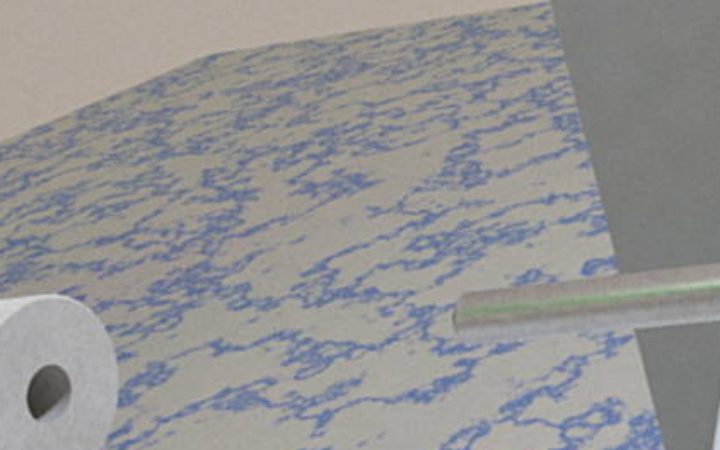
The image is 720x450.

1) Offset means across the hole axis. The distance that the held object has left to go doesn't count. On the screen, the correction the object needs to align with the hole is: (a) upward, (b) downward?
(b) downward
